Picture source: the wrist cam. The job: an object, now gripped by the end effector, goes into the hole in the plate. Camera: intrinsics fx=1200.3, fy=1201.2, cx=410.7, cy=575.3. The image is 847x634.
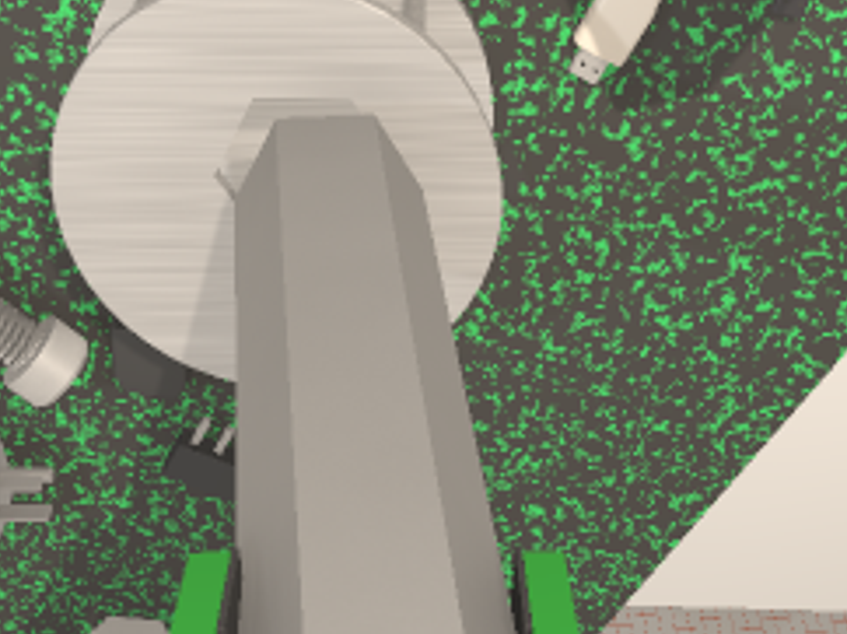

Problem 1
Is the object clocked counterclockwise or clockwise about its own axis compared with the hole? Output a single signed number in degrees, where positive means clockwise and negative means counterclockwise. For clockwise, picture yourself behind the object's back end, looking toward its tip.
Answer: 0
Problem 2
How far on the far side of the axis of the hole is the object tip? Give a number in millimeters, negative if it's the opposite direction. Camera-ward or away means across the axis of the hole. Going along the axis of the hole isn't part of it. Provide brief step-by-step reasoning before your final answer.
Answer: Tip at (329, 191), hole at (307, 175)
Gap along the axis ≈ 13.9 mm
Pushed straight in, it lands at (331, 159)
Its miss has a component of 19.1 px to the near side
Scale that way ≈ 4.1 px/mm
Offset = 19.1 / 4.1 = 4.7 mm
So: -4.7
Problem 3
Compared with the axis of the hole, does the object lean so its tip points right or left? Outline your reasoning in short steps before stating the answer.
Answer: Tip at (329, 191)
50 mm back along its center line: (343, 328)
If it were straight, that would be at (317, 329)
The difference has a component of 25.8 px right
At about 5.33 px/mm, that's 25.8 / 5.33 = 4.8 mm
Its back end leans asin(4.8 / 50) = 6° that way, so its tip points left
So: Left
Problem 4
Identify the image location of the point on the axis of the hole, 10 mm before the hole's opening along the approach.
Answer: (304, 198)
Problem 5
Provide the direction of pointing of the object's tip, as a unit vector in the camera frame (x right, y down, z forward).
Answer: [-0.10, -0.73, 0.67]
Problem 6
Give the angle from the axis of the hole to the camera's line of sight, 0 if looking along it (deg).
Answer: 29
